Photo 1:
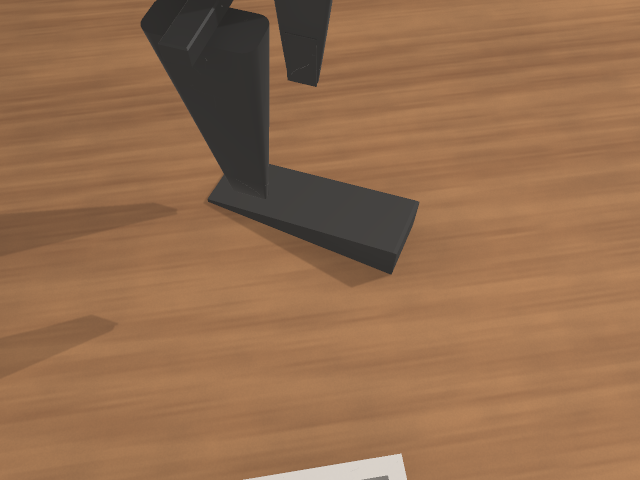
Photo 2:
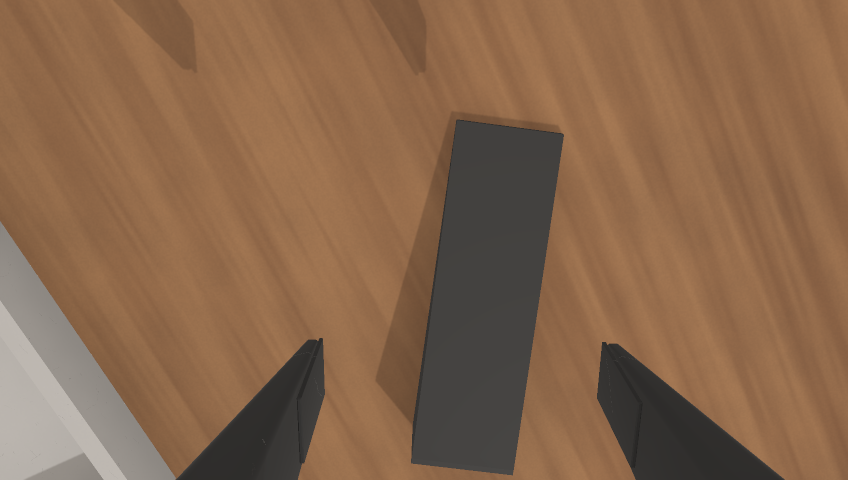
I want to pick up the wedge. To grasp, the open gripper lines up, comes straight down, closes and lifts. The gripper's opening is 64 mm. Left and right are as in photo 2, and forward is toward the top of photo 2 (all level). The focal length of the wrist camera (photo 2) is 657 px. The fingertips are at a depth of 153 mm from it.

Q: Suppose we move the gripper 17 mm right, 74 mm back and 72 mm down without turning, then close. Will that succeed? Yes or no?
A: No

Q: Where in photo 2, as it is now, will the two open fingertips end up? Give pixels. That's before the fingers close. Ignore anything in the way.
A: (408, 457) and (581, 460)

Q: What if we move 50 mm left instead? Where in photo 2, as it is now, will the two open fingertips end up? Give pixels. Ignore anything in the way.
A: (111, 365) and (386, 369)

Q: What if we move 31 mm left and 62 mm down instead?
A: (257, 277) and (455, 280)

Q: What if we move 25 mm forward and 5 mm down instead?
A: (322, 259) and (601, 262)

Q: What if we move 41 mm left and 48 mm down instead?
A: (212, 292) and (423, 295)
